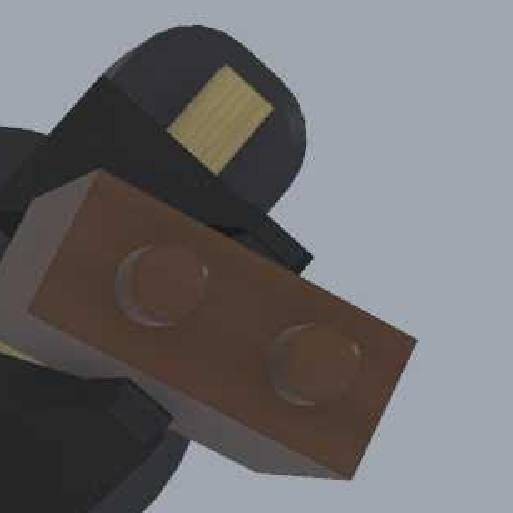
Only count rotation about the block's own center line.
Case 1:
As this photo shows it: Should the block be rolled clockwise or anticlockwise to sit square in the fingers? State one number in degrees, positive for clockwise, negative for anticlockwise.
14
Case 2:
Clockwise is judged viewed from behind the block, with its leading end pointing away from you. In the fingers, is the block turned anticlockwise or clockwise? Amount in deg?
Clockwise, 14°
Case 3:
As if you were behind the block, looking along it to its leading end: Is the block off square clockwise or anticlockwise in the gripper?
Clockwise
